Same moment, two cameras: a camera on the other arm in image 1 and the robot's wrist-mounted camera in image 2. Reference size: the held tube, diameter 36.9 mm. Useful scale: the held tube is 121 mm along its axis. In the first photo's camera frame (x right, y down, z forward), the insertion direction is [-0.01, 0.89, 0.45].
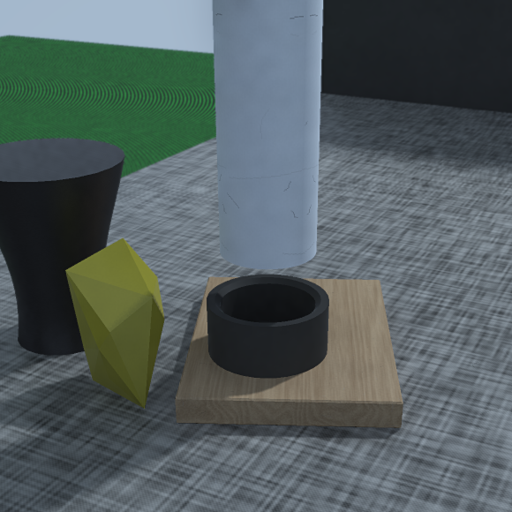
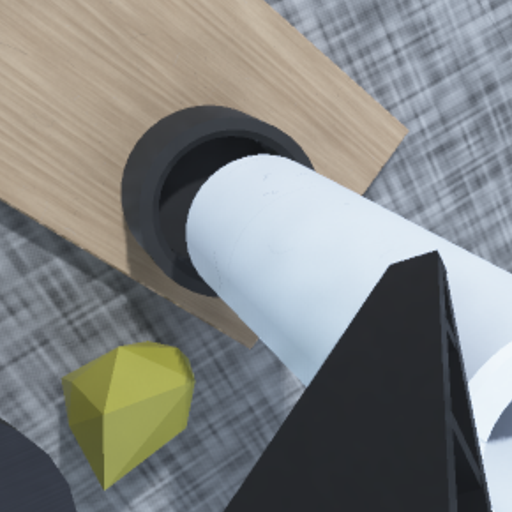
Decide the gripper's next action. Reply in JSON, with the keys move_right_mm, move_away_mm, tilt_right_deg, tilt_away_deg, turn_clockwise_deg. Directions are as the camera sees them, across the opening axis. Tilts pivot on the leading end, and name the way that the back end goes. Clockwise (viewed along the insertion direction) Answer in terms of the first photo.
{"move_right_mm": -0.1, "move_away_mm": 0.5, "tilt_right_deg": 0, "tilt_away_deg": 0, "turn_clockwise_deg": 0}
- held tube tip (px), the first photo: [268, 250]
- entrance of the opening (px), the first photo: [267, 298]
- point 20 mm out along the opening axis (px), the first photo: [267, 251]
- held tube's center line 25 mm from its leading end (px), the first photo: [268, 187]
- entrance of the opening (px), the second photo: [234, 210]
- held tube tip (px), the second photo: [262, 230]
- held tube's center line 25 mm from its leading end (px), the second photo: [299, 257]
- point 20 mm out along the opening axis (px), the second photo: [259, 228]
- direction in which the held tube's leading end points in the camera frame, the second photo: [-0.51, -0.31, 0.80]
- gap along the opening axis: 20.7 mm
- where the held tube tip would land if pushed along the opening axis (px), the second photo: [236, 210]
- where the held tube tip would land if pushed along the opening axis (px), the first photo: [268, 299]
